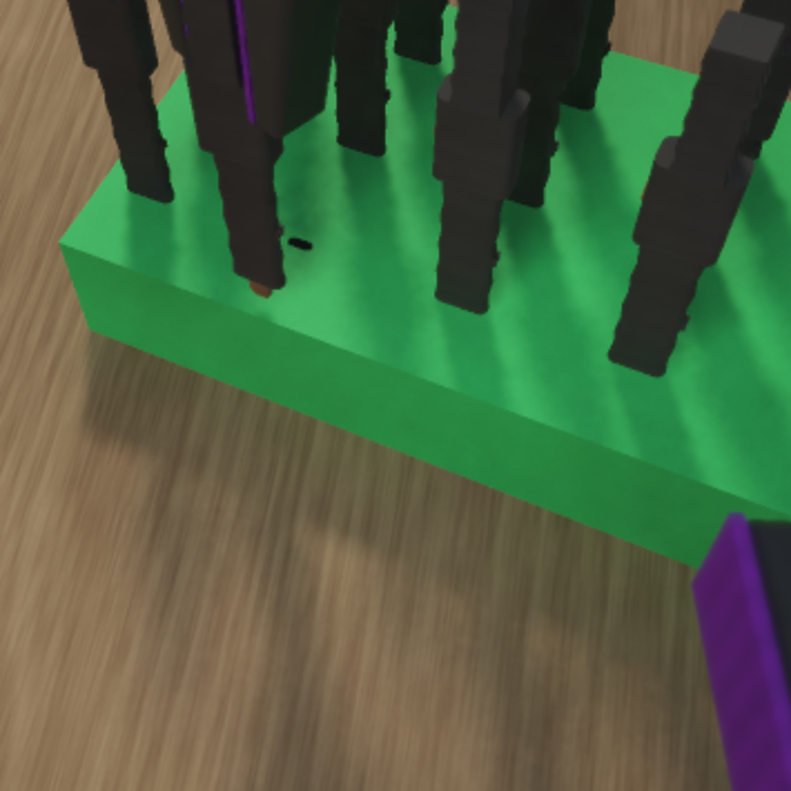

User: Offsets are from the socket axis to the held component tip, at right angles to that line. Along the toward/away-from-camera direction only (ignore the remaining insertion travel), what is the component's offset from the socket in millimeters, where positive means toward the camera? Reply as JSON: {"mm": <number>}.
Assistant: {"mm": 11}
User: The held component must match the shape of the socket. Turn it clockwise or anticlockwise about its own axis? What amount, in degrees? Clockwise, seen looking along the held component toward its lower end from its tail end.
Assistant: Anticlockwise, 1.8 degrees
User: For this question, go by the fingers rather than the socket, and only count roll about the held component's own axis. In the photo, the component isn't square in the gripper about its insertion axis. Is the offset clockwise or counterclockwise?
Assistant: Counterclockwise
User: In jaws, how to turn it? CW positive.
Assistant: +22.6°
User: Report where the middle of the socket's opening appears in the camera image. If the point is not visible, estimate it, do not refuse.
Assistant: (300, 243)
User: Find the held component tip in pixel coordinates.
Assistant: (262, 293)
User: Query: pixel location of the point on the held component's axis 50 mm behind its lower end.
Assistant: (222, 20)
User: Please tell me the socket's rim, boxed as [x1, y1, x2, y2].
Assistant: [288, 237, 312, 250]
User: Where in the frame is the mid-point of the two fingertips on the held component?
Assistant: (247, 81)
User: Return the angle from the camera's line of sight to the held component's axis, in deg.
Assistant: 36.8 degrees
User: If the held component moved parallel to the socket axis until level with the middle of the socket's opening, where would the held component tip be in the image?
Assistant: (263, 304)
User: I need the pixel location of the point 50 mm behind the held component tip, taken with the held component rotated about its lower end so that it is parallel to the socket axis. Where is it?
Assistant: (225, 14)
